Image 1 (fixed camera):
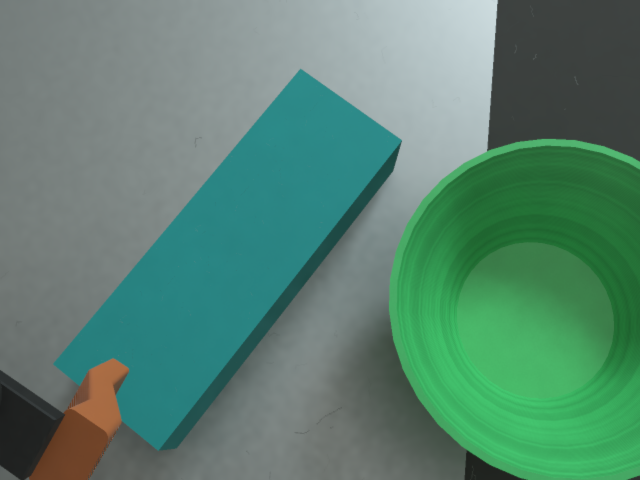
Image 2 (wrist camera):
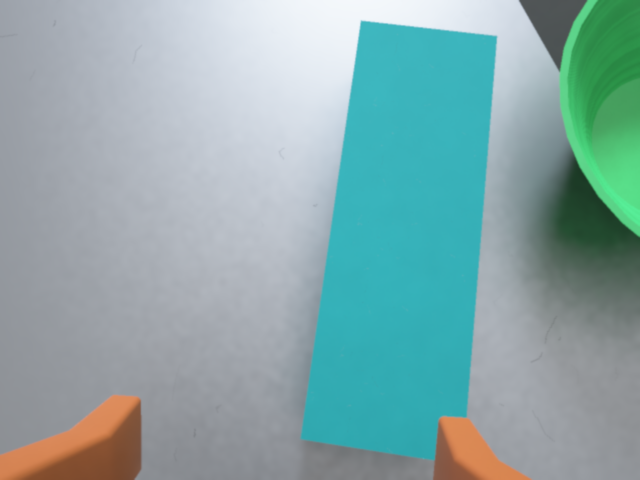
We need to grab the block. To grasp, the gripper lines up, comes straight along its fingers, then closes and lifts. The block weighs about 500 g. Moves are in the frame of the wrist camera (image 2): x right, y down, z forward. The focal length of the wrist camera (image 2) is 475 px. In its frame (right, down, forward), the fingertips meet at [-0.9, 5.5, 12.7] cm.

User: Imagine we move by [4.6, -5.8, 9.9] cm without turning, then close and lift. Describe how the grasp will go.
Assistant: It's held firmly, and lifts cleanly.

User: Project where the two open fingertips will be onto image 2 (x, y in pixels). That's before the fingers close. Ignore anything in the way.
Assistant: [314, 228] and [480, 237]

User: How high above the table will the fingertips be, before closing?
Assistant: 2.3 cm
